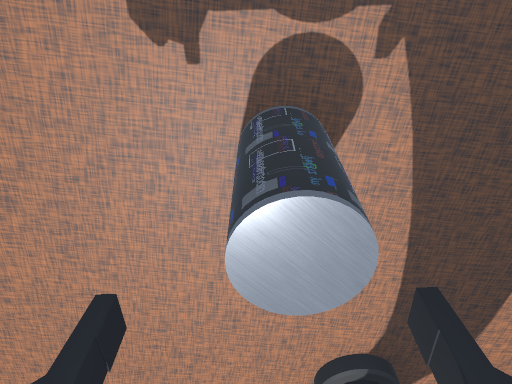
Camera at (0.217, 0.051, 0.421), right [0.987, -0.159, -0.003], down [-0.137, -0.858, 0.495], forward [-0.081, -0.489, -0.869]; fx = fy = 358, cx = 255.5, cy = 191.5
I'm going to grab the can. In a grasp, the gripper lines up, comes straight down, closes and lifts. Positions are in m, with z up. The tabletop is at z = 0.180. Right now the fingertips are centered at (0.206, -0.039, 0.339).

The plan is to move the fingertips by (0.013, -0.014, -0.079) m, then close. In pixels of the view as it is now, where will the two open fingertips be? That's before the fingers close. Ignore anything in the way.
(201, 211) and (378, 206)

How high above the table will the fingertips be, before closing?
0.080 m

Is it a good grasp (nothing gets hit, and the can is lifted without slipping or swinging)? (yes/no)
yes
